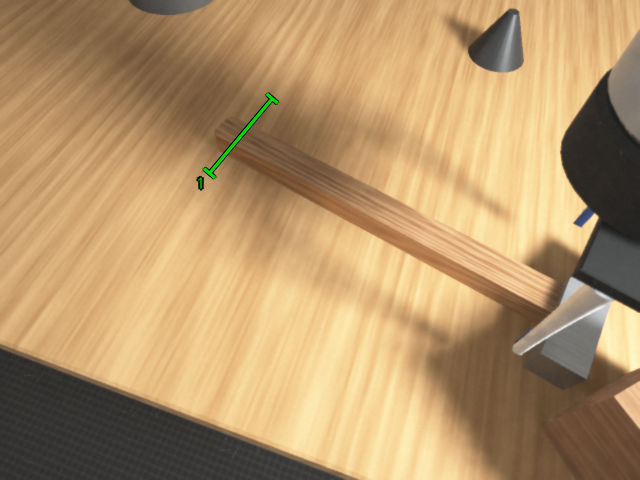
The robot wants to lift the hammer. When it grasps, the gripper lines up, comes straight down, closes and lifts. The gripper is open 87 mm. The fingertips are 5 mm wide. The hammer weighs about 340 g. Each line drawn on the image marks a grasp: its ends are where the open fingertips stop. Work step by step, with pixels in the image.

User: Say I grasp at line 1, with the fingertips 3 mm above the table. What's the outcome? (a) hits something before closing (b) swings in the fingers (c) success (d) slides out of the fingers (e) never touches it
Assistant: Open fingertips: (209, 173) and (272, 98)
Way in: clear.
The fingers overlap it by 14 mm from their tips.
Width at the pads: 21 mm
Once gripped, the pads press on it about 5° from head-on.
Weight: about 340 g
Center of mass: (537, 299), 224 mm horizontally from the middle of where it's gripped
That's more twist than the pads can resist.
Answer: b
